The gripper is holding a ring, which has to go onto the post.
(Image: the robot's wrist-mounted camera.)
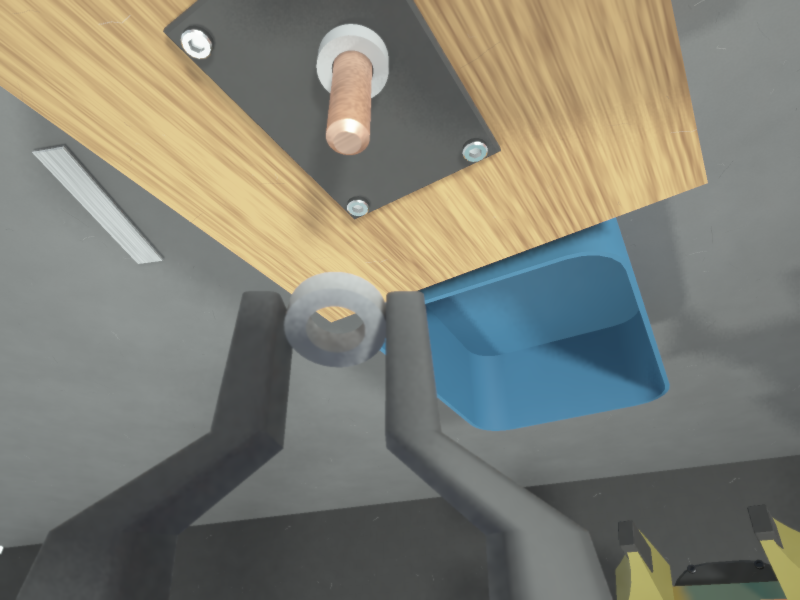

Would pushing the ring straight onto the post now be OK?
Not yet. Tilt the ring's back end 19 deg away from the viewer, pivoting on its leading end. Shift the ring 4 mm toward the viewer. Then slide it straight on.
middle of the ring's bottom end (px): [338, 311]
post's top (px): [347, 142]
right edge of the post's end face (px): [361, 144]
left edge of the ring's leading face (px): [288, 307]
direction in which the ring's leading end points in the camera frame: [-0.01, -0.60, 0.80]
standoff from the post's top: 38 mm
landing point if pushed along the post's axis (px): [348, 157]
